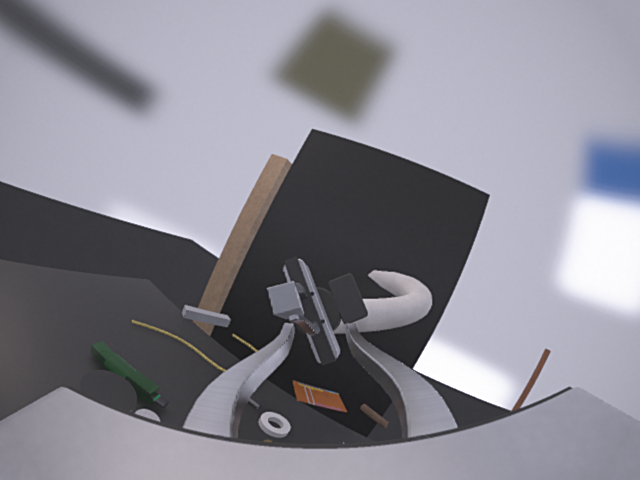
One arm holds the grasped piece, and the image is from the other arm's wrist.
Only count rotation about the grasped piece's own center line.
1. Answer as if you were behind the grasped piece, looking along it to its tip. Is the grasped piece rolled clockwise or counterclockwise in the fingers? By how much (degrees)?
Counterclockwise, 4 deg
